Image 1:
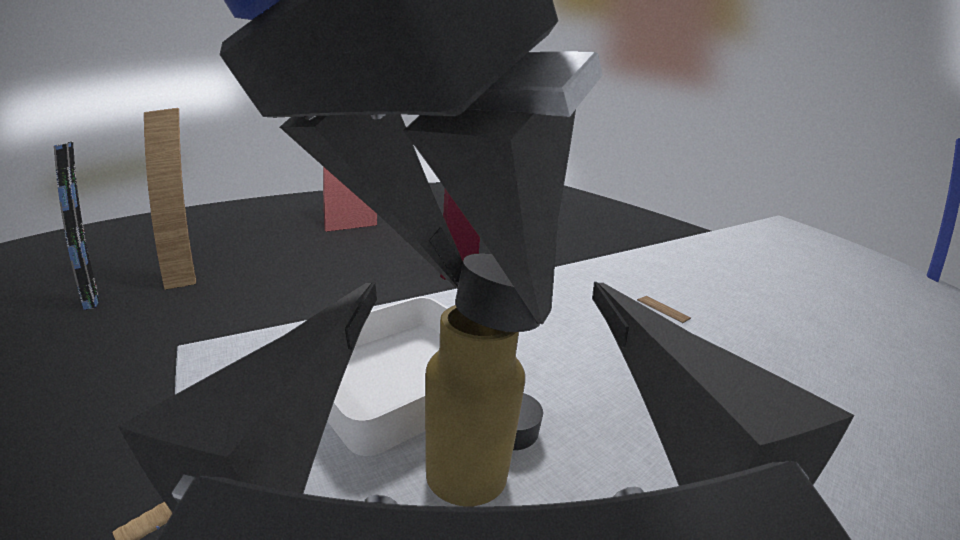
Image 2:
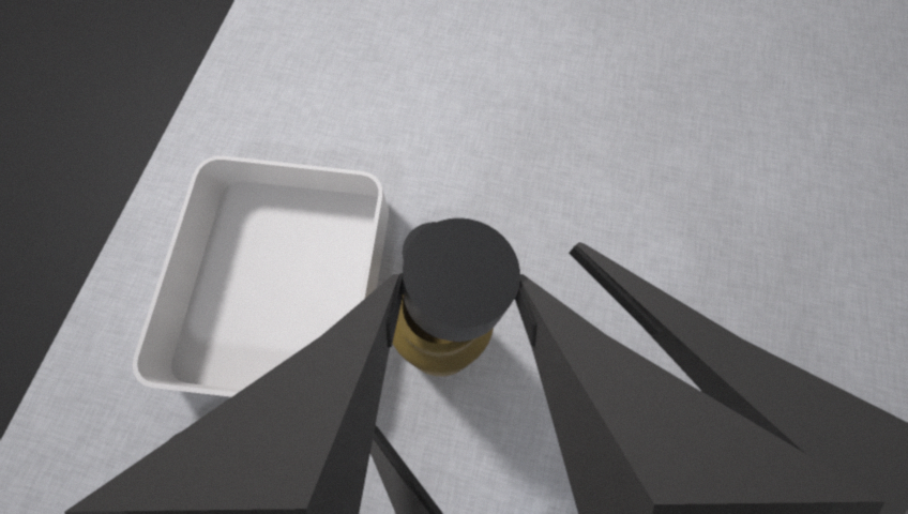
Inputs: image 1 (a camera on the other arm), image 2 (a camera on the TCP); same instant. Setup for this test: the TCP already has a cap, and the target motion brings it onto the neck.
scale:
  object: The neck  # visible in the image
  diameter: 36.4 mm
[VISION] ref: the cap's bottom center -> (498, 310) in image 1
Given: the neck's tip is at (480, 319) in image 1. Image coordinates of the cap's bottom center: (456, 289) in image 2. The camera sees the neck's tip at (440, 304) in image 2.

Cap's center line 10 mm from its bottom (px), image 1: (503, 290)
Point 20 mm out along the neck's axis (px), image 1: (484, 278)
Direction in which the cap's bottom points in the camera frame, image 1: [-0.21, 0.93, 0.31]
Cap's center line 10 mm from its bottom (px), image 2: (459, 279)
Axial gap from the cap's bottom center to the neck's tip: 5 mm
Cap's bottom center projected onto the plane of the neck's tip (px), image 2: (455, 292)
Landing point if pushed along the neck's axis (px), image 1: (497, 320)

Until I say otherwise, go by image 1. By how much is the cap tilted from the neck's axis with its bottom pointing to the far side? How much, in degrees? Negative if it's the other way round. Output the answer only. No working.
-3

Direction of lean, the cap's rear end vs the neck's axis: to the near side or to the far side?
Far side

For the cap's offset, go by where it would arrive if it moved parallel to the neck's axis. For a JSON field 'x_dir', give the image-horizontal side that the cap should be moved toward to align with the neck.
left

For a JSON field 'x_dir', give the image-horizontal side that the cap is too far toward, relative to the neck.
right

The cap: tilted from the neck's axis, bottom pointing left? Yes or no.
Yes

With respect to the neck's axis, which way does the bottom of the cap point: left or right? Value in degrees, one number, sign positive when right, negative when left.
-8

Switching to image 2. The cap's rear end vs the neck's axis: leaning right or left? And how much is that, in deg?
4 degrees right

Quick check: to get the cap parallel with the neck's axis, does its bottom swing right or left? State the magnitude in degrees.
4 degrees right
